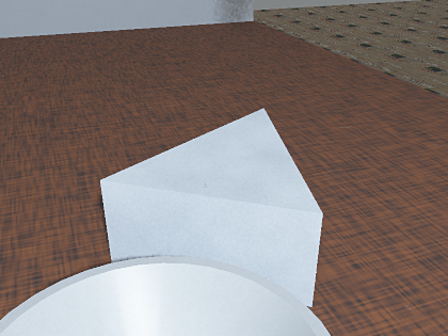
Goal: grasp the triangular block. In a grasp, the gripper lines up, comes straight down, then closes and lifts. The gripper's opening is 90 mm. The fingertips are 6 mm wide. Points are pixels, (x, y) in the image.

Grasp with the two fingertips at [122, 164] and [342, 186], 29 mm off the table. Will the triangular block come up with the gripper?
Yes.
